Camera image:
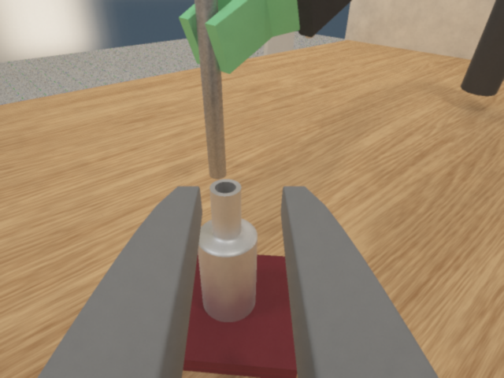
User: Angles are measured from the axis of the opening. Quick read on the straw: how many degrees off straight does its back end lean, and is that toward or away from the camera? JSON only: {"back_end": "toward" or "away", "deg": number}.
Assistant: {"back_end": "toward", "deg": 2}
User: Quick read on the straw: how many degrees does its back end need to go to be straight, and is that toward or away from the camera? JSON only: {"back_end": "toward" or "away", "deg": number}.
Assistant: {"back_end": "away", "deg": 2}
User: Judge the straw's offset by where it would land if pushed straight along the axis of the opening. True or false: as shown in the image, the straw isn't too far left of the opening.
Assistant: False
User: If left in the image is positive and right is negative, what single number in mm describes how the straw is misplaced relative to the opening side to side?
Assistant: +3.8 mm
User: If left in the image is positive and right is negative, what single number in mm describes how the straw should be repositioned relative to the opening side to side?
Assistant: -3.8 mm
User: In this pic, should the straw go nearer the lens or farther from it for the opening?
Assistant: Farther
